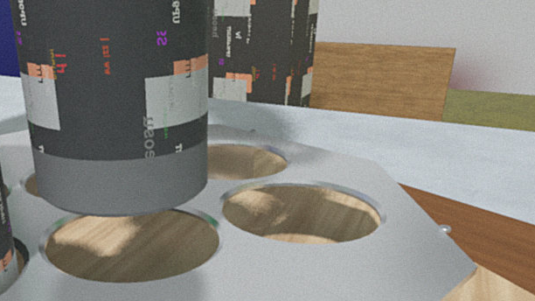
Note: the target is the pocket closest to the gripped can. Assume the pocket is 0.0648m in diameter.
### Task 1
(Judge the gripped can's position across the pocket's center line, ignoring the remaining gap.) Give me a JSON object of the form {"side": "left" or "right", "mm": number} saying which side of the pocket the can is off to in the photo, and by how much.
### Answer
{"side": "left", "mm": 2.1}

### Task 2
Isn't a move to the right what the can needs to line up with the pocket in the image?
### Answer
Yes
